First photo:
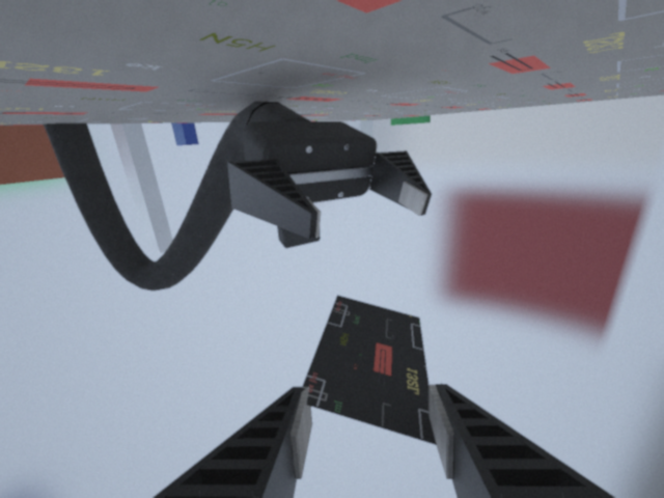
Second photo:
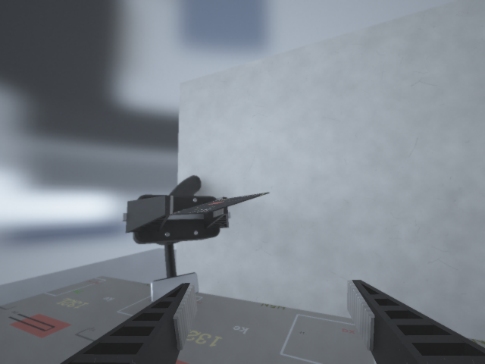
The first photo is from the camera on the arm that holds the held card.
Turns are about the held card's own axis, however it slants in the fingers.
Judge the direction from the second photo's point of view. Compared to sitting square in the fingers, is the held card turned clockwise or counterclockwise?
counterclockwise
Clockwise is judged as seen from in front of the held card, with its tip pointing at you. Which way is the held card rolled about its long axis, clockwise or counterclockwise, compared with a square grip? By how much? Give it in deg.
counterclockwise, 16°
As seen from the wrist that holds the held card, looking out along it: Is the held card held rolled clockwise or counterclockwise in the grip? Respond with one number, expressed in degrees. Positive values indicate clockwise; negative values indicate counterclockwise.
16
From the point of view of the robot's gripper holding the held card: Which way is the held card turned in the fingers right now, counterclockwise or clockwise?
clockwise
